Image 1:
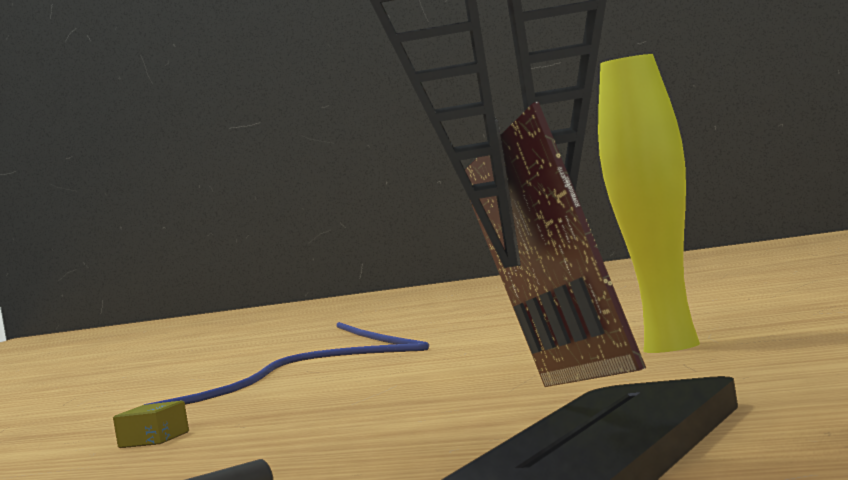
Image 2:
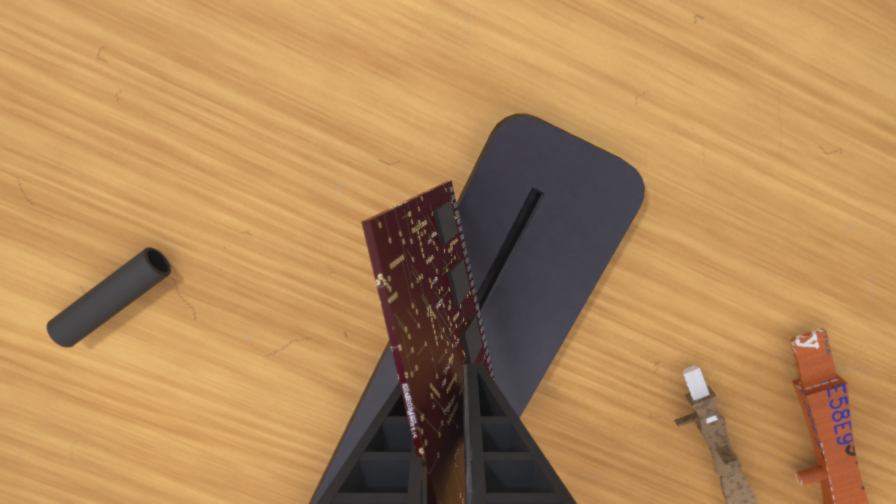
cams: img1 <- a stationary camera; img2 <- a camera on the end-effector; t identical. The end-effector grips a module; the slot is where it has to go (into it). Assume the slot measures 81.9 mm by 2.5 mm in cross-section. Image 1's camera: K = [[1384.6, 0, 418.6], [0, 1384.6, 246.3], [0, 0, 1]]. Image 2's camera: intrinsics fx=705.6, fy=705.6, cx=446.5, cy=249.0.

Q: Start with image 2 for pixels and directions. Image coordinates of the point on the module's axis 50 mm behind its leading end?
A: [438, 419]
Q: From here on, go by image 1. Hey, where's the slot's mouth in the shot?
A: [583, 426]
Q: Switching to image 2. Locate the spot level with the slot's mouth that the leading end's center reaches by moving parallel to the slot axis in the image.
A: [480, 319]
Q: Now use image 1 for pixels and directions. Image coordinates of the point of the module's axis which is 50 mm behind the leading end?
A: [514, 192]
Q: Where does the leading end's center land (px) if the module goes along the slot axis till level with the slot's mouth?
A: [596, 422]
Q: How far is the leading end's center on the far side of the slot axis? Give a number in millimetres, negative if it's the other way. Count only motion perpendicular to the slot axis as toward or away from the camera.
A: +2.2
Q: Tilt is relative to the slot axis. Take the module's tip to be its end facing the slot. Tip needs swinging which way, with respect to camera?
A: Away from the camera.
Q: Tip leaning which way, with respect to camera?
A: Toward the camera.
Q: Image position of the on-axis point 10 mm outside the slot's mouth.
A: [577, 386]
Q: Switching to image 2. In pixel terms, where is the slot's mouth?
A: [467, 326]
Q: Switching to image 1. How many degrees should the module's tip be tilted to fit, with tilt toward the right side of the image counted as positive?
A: -13°
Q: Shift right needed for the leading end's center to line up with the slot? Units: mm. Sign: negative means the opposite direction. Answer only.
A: -3.3
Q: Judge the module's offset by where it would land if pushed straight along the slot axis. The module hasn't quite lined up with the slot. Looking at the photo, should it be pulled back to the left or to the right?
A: It should be pulled back to the left.
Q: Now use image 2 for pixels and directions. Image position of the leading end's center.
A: [482, 336]
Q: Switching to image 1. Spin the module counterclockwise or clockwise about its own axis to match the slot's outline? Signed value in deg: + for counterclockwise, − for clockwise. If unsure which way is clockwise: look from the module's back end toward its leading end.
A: -39
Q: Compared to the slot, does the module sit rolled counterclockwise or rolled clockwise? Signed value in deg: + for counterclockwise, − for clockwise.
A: +39
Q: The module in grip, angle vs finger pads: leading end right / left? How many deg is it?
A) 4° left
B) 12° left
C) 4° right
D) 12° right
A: D
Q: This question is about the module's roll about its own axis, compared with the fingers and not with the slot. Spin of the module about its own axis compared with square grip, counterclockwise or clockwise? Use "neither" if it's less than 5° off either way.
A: Counterclockwise
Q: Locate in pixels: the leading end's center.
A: [589, 378]
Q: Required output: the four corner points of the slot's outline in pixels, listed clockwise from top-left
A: [518, 466], [628, 394], [636, 393], [529, 465]
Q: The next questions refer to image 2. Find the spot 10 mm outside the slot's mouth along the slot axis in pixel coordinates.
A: [468, 341]
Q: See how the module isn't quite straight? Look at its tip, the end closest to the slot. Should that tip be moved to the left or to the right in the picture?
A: Left
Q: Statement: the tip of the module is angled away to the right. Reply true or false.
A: true
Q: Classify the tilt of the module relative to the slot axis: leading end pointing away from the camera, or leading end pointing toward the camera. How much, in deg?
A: Away, 7°
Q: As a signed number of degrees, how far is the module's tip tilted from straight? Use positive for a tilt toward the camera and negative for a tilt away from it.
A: -7°
